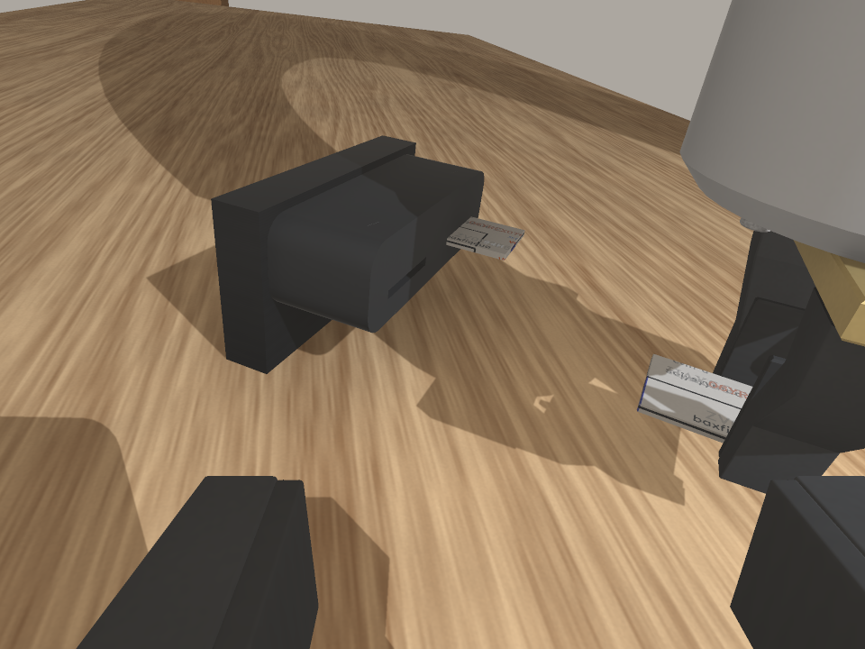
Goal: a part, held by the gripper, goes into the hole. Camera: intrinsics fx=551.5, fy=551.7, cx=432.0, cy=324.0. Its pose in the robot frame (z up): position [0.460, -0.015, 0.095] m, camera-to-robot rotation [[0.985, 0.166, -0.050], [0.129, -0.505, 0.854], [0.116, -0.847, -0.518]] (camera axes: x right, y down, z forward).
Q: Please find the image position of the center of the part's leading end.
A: [645, 380]

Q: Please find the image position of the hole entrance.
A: [408, 276]

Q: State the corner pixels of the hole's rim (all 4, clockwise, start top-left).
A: [388, 290], [426, 256], [425, 265], [387, 299]

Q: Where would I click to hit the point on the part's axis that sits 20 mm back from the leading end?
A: [734, 411]

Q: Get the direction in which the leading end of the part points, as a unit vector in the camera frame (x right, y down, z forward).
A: [-0.89, -0.32, 0.33]

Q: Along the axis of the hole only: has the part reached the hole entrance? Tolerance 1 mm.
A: no

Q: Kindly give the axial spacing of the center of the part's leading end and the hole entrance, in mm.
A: 65 mm

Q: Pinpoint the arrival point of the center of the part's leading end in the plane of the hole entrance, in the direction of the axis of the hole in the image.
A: [400, 304]

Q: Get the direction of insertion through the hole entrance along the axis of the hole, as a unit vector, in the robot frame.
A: [-0.97, 0.26, 0.00]

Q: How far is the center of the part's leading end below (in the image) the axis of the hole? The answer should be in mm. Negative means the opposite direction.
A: 8

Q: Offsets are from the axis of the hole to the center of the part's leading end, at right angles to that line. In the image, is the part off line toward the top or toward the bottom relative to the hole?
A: Toward the bottom

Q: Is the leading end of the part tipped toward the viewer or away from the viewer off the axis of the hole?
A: away

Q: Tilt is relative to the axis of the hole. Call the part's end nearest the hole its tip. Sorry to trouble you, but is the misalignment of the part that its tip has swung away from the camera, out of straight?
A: Yes

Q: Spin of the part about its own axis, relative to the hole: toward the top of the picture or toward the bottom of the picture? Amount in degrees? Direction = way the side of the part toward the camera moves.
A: 0°

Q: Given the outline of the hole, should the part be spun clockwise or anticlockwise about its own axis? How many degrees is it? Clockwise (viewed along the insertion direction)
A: 0°

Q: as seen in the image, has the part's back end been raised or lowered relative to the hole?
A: it's been lowered.
